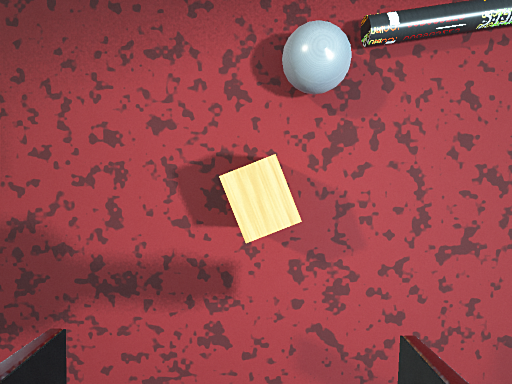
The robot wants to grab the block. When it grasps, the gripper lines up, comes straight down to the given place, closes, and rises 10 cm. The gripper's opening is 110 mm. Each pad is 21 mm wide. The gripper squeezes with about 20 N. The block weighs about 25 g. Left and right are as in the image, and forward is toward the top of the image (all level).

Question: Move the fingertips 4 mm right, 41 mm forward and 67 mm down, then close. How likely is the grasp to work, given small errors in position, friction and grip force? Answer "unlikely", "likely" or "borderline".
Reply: likely

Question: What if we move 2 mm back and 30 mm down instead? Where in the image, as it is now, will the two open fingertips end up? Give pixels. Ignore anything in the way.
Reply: (108, 321) and (366, 326)

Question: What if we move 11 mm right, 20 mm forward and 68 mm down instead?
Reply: (160, 249) and (363, 253)

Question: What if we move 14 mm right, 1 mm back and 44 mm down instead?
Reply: (151, 306) and (386, 311)
